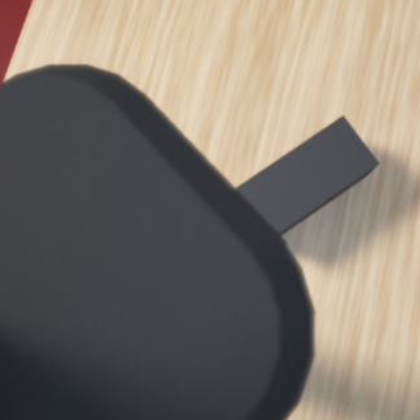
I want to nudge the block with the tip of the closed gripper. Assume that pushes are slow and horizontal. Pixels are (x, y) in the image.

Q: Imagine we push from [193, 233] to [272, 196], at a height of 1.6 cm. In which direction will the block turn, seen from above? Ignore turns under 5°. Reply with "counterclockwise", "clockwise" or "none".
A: none
